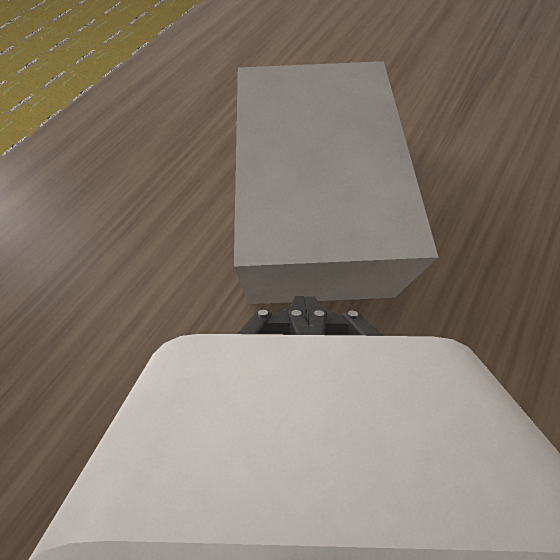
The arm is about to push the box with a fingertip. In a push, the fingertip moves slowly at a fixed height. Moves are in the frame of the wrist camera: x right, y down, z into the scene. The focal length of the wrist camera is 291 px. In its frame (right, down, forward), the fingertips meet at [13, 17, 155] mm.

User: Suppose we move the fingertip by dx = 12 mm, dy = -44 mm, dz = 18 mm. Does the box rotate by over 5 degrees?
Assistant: No.
